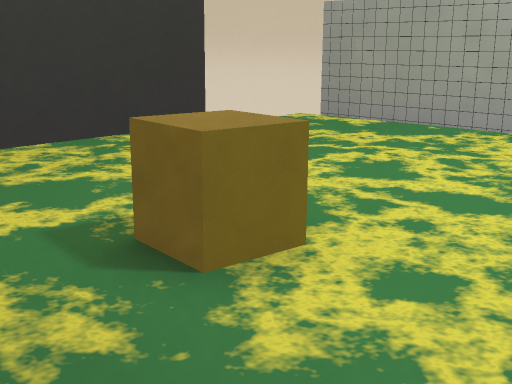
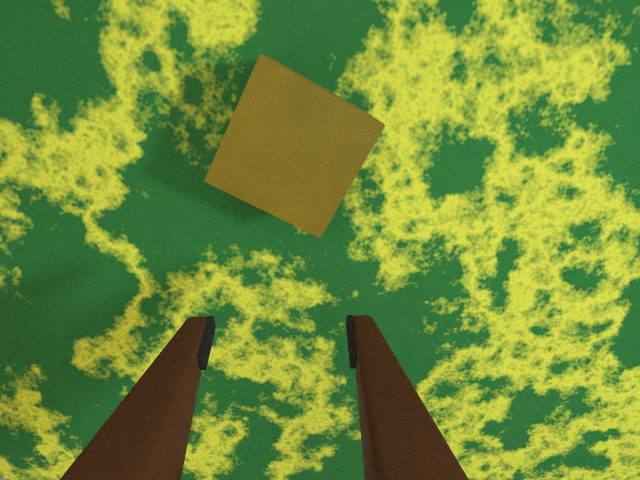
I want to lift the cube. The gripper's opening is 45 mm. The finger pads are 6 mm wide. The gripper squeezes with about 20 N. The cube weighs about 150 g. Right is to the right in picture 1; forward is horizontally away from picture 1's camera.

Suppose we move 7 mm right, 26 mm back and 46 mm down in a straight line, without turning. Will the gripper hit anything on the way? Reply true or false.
false
